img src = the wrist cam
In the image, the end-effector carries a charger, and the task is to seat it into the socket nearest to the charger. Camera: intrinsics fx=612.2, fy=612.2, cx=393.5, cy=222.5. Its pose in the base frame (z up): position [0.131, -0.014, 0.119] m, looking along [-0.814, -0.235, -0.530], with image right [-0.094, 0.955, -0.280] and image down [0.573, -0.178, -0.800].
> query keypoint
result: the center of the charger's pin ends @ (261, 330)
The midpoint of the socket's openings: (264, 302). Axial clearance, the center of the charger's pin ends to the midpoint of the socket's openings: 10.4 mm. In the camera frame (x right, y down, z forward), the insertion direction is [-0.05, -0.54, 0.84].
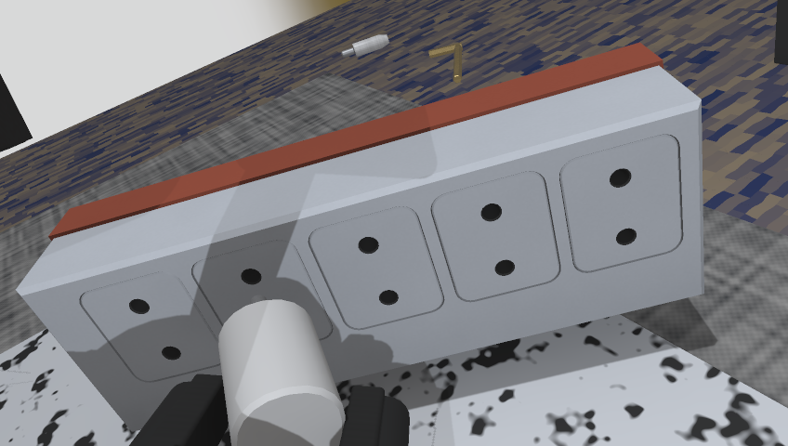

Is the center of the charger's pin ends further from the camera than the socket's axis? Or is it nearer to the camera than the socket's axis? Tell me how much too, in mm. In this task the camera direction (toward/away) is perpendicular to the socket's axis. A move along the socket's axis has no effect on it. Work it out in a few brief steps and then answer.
Leading end at (261, 330), socket at (264, 302)
Gap along the axis ≈ 10.4 mm
Pushed straight in, it lands at (266, 304)
Its miss has a component of 2.4 px further from the camera
Scale that way ≈ 2.71 px/mm
Offset = 2.4 / 2.71 = 0.9 mm
Answer: Further, 0.9 mm
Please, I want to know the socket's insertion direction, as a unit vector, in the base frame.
[-0.99, -0.14, 0.00]
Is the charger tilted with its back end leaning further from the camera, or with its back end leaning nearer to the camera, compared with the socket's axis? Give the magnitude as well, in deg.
Nearer, 9 deg
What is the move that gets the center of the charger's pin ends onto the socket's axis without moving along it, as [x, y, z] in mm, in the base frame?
[0.0, 0.0, 1.0]
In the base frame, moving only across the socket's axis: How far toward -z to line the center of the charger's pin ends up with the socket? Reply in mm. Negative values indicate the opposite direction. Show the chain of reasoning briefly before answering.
Move to the right ≈ -0.6 mm, along [-0.12, 0.85, -0.52]
Move further from the camera ≈ -0.9 mm, along [0.07, -0.51, -0.85]
z: -0.6 × -0.52 + -0.9 × -0.85 = 1.1 mm
Answer: -1.1
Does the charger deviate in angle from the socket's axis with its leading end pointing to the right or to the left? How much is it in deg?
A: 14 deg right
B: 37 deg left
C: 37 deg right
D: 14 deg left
D
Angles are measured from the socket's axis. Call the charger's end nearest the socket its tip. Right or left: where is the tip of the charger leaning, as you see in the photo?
left
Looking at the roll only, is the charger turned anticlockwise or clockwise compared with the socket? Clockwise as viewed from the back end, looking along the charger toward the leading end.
Clockwise
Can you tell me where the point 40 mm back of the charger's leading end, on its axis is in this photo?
(287, 440)
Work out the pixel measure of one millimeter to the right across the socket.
3.6
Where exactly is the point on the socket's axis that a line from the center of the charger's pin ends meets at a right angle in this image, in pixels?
(259, 327)
